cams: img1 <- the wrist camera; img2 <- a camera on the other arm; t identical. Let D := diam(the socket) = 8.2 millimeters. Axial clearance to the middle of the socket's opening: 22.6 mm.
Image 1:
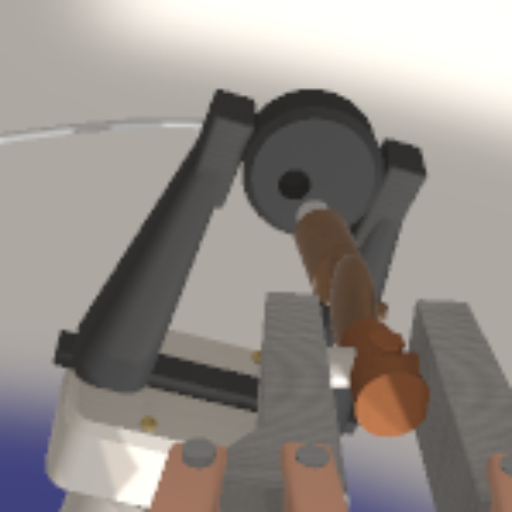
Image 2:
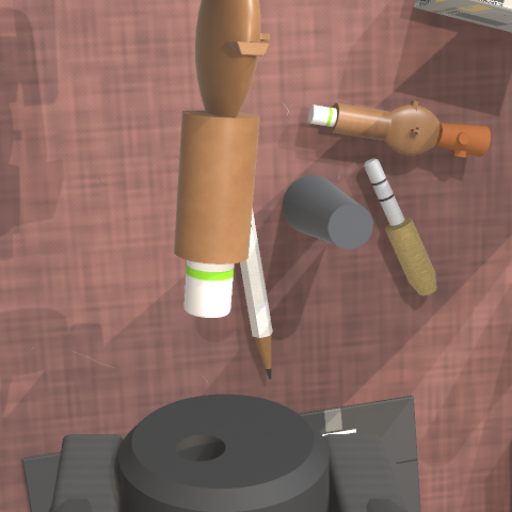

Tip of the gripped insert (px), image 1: [312, 214]
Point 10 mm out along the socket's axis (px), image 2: [198, 391]
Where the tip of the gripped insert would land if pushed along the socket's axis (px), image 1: [306, 176]
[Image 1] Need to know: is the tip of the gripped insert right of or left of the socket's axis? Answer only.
Right
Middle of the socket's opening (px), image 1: [294, 184]
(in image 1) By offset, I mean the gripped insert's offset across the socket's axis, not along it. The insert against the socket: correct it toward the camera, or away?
away
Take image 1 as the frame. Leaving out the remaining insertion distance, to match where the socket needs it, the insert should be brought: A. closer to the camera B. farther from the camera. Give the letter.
B
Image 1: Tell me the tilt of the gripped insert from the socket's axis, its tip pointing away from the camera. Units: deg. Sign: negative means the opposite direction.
-1
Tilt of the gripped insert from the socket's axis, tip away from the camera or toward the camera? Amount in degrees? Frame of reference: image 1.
Toward, 1 degree
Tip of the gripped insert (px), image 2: [207, 310]
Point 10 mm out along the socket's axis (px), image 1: [296, 201]
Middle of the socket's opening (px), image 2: [200, 447]
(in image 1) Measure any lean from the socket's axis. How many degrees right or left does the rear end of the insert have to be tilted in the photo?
6° left.
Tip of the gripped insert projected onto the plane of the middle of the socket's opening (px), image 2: [212, 437]
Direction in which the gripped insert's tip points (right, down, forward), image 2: [-0.06, 0.97, 0.22]
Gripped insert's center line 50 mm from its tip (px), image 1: [361, 330]
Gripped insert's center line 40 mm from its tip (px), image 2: [225, 55]
